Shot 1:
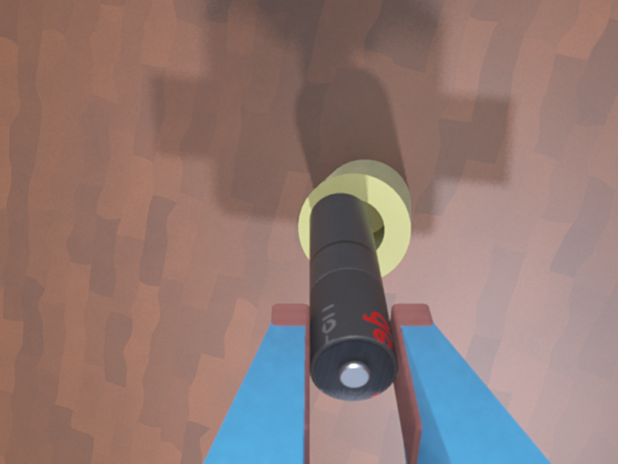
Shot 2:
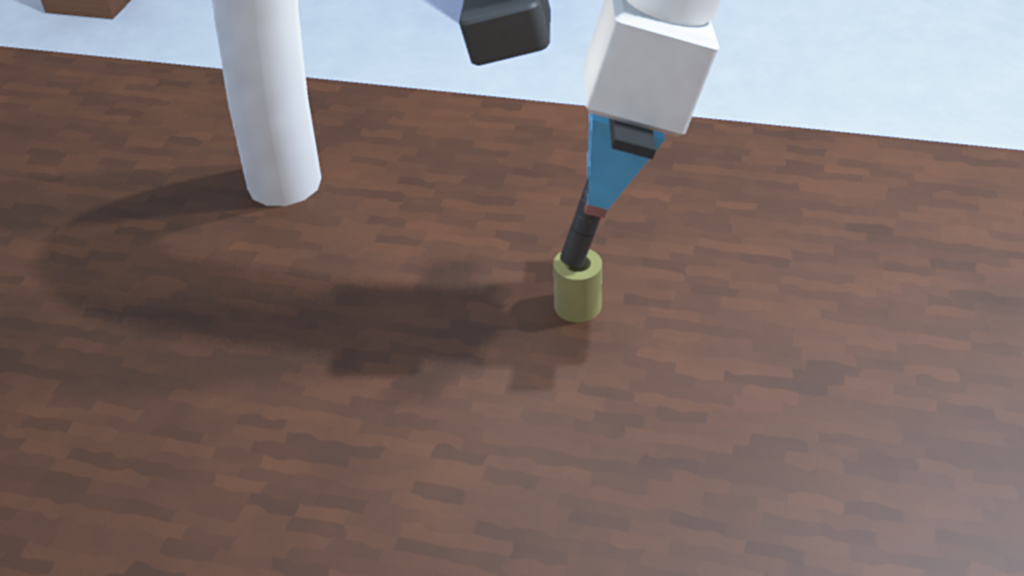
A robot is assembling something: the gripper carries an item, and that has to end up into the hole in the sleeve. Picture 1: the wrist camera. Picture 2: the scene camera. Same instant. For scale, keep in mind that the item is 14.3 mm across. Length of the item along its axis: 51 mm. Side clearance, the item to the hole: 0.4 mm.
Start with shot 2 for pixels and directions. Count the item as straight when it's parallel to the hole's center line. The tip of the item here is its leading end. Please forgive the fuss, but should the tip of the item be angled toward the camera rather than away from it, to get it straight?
No
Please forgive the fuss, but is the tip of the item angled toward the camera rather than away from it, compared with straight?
Yes
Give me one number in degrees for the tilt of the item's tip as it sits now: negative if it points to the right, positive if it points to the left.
+17°
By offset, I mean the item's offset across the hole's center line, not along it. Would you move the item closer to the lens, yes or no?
No
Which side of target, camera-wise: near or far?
Near.
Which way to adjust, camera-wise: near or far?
Far.
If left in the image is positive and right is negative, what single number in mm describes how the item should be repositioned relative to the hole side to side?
-3 mm
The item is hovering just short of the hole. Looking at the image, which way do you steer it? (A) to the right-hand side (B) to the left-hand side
A
